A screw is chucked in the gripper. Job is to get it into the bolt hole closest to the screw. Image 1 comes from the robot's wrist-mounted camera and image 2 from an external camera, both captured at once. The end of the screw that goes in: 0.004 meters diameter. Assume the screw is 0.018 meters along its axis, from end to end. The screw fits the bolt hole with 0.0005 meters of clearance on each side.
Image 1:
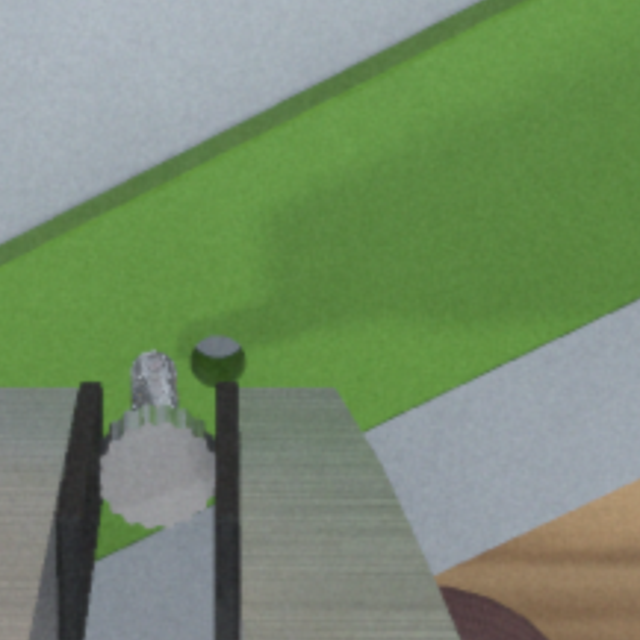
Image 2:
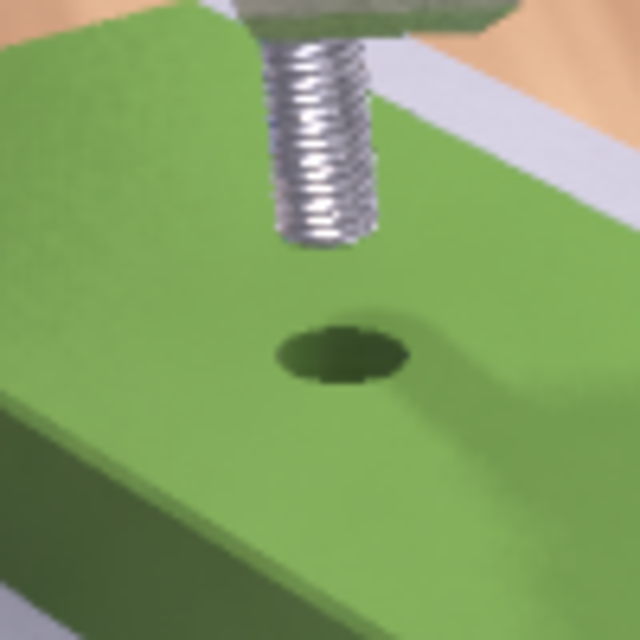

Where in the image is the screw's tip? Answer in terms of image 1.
(153, 370)
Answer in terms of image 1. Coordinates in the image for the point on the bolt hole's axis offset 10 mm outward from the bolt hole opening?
(217, 406)
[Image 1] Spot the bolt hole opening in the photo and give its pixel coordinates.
(218, 362)
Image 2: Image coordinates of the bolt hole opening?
(341, 355)
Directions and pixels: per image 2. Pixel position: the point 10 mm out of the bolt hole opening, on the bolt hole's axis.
(345, 105)
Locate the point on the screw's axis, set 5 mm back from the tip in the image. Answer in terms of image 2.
(317, 108)
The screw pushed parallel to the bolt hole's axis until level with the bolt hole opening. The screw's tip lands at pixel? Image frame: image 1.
(154, 358)
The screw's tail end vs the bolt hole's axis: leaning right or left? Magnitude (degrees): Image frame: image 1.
Right, 3°
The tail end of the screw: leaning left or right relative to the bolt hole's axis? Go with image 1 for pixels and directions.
Right
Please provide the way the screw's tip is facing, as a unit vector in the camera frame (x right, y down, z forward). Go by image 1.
[-0.05, -0.37, 0.93]
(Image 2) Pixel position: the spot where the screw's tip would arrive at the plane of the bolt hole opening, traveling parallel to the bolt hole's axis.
(327, 292)
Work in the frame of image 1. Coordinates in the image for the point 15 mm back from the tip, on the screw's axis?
(157, 455)
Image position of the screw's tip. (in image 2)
(327, 227)
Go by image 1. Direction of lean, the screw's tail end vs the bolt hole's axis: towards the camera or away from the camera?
Away
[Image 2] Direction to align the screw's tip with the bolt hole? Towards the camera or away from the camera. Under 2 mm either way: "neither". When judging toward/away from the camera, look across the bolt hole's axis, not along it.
Towards
